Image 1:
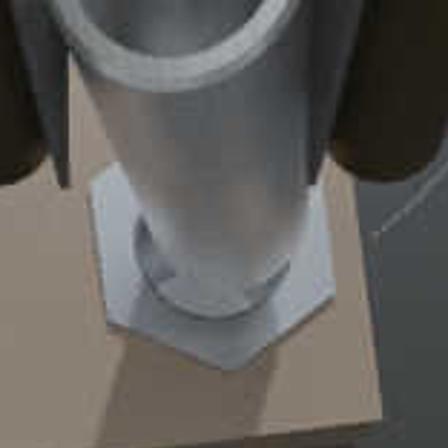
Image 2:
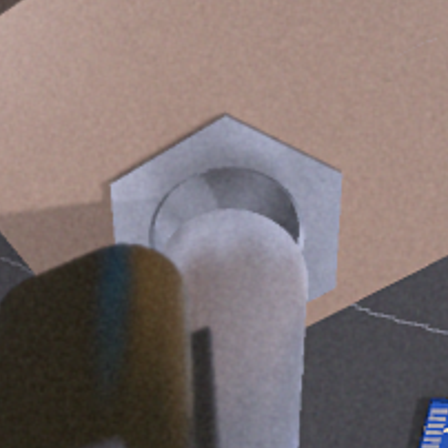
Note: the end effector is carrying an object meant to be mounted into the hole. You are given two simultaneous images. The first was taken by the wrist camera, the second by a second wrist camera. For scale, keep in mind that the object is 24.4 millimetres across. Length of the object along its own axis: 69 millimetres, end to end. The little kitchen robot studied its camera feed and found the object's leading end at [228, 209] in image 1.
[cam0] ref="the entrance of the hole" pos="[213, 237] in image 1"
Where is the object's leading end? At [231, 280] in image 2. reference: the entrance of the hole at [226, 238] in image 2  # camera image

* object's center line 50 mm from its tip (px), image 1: [195, 47]
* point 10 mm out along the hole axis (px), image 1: [220, 212]
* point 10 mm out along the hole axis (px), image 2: [230, 268]
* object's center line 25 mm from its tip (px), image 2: [215, 352]
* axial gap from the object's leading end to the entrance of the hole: 12.0 mm
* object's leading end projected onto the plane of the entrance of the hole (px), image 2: [227, 243]
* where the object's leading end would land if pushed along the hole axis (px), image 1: [219, 240]
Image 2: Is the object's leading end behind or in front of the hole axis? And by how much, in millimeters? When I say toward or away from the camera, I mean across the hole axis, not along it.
behind, 1.1 mm
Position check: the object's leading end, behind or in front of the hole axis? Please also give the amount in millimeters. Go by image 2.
behind, 1.1 mm
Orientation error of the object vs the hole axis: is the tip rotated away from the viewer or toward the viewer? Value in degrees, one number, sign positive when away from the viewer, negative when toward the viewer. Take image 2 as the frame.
9
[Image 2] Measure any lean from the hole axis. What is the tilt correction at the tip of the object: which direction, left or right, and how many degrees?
Left, 8°
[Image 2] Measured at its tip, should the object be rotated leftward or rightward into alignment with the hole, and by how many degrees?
Leftward, 8°
